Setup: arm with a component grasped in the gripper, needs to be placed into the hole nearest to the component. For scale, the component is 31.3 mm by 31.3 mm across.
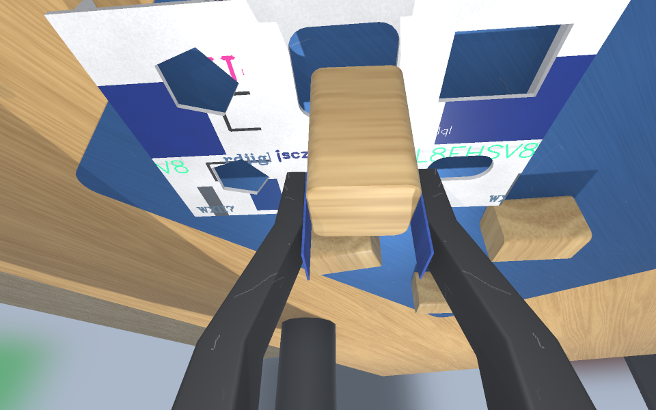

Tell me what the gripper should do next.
Swing the component's rear end 5 degrees nearer to the camera, pivoting on its tip. Shift the component 3 mm to the left and 9 mm nearer to the camera. Then guide it straight in.

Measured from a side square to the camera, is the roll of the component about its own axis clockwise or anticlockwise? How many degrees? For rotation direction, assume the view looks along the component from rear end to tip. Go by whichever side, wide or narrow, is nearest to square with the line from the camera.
clockwise, 4 degrees

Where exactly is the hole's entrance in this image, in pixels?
(344, 76)

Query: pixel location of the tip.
(355, 101)

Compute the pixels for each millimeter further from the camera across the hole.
2.5

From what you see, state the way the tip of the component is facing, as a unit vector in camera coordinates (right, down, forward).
[0.00, -0.87, 0.49]

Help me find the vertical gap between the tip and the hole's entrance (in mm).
3 mm

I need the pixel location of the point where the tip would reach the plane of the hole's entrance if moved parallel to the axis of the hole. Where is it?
(355, 96)

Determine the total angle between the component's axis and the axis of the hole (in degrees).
5 degrees
